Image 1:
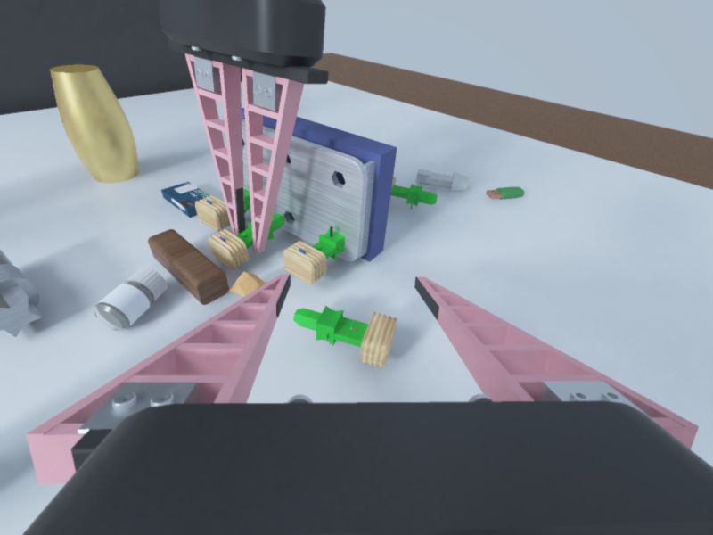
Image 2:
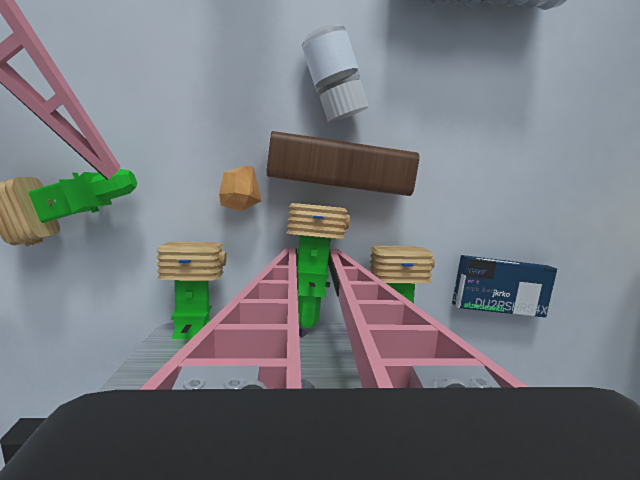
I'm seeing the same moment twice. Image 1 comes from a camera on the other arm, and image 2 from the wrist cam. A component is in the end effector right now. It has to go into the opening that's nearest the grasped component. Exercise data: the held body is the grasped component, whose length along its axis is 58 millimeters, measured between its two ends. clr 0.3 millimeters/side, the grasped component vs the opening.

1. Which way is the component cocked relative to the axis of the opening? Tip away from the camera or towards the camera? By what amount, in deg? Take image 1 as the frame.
7 deg towards
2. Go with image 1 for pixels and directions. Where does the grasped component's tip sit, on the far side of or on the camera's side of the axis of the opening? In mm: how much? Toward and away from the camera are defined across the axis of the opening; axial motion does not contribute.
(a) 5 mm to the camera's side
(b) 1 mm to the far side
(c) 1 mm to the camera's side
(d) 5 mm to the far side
d
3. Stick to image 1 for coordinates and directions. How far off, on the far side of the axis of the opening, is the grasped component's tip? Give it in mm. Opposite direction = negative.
5
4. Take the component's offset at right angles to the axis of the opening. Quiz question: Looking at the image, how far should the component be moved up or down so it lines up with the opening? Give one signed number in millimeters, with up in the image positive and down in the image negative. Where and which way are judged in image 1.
-2 mm
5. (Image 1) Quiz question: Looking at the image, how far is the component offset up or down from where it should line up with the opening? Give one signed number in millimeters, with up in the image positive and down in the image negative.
+2 mm
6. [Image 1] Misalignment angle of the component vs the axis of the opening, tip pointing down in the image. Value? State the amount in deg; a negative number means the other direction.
-2
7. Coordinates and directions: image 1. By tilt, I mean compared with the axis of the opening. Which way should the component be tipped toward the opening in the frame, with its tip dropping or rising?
dropping
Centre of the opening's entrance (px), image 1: (289, 217)
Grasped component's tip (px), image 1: (282, 218)
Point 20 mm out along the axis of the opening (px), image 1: (270, 228)
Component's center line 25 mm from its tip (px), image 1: (257, 233)
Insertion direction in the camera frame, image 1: [0.59, -0.49, 0.65]
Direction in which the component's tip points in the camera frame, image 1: [0.65, -0.53, 0.55]
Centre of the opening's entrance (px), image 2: (296, 332)
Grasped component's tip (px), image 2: (306, 325)
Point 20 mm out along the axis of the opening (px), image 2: (297, 292)
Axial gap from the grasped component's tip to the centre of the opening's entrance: 3 mm
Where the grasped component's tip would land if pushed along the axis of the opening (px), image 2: (306, 332)
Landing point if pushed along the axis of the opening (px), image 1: (284, 216)
